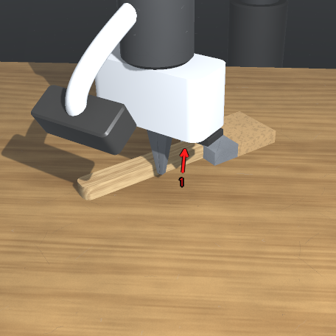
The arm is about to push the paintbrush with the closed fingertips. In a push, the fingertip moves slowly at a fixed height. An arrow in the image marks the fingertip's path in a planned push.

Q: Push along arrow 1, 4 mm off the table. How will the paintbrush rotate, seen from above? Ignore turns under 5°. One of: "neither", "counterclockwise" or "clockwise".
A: clockwise

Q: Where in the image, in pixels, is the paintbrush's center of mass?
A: [196, 148]

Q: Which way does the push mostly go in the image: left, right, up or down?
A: up

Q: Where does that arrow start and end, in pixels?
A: From [182, 171] to [184, 150]
